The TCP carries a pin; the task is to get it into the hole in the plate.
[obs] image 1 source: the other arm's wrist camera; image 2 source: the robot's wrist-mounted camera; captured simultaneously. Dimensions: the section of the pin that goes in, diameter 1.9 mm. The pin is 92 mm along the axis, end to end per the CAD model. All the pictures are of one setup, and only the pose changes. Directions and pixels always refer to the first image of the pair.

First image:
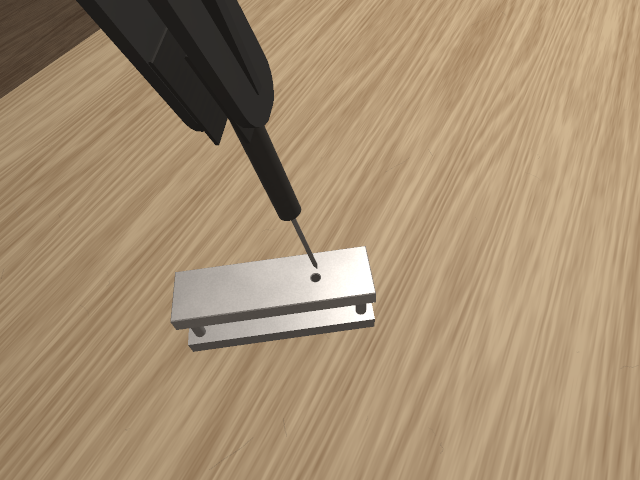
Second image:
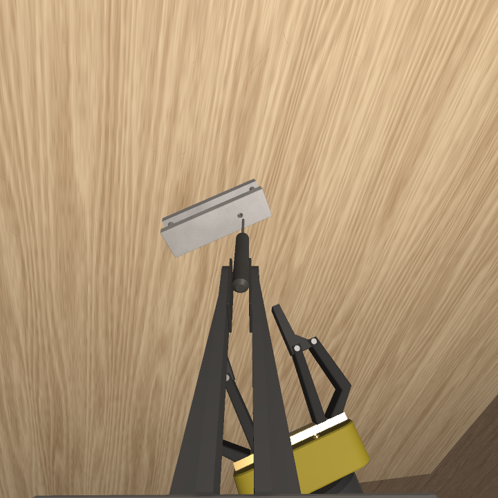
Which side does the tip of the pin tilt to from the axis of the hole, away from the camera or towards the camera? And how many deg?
towards, 4 degrees
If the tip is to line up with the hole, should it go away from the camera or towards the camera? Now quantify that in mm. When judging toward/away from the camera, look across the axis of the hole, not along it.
away, 0.2 mm
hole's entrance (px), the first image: [315, 277]
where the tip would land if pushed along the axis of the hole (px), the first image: [318, 277]

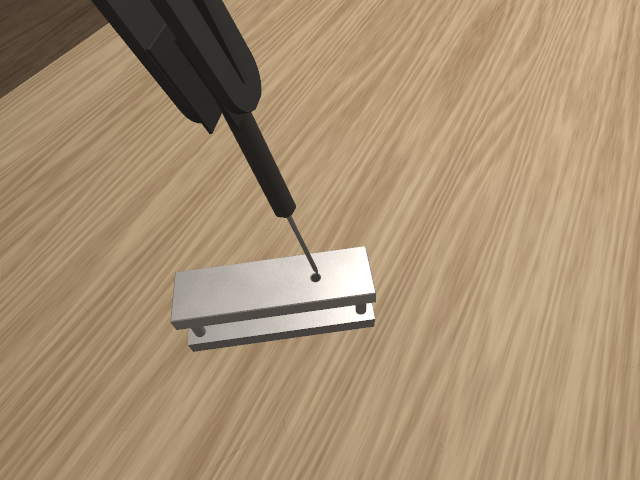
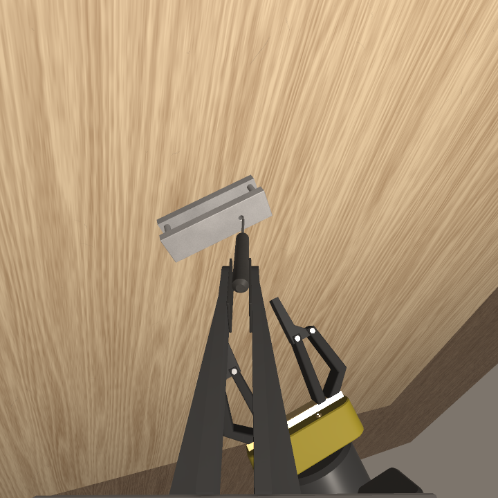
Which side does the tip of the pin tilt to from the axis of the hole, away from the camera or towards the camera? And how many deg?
towards, 16 degrees
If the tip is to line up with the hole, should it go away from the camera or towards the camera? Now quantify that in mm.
towards, 0.1 mm
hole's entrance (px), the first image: [315, 277]
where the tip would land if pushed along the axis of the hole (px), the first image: [318, 276]

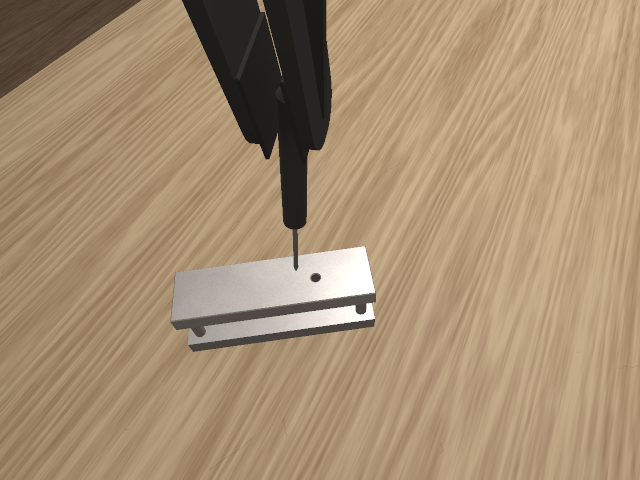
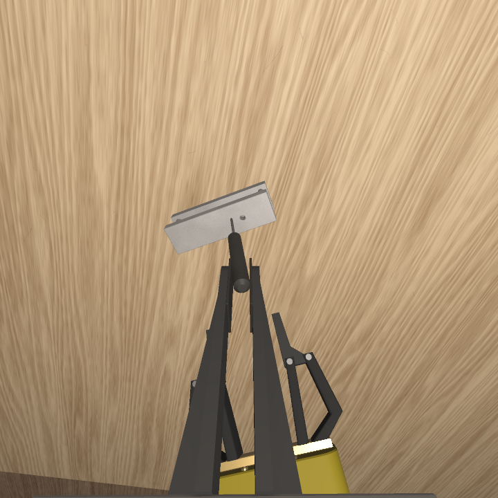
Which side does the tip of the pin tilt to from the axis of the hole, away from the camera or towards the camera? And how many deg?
away, 3 degrees
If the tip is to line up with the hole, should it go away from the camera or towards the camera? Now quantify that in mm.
towards, 4.3 mm
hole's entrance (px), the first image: [315, 277]
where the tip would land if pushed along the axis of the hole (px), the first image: [296, 272]

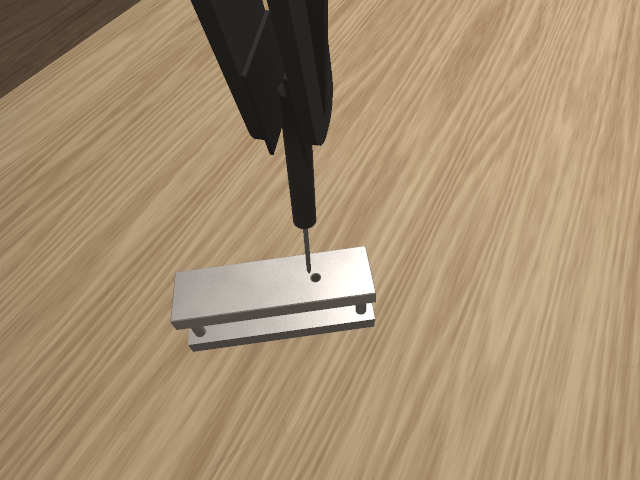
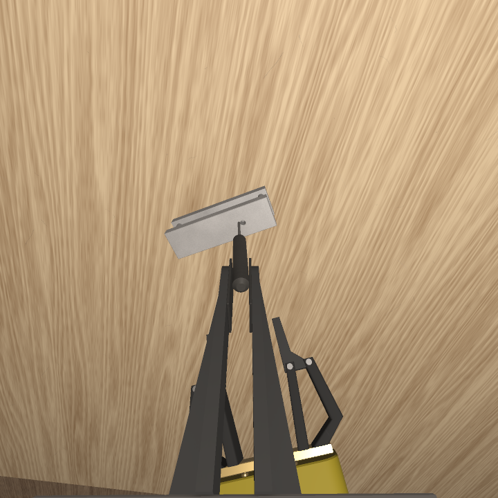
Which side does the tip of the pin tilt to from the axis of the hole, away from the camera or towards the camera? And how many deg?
towards, 1 degree
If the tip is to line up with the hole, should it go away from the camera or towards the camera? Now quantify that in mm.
towards, 2.3 mm
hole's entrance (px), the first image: [315, 277]
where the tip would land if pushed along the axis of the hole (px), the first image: [309, 273]
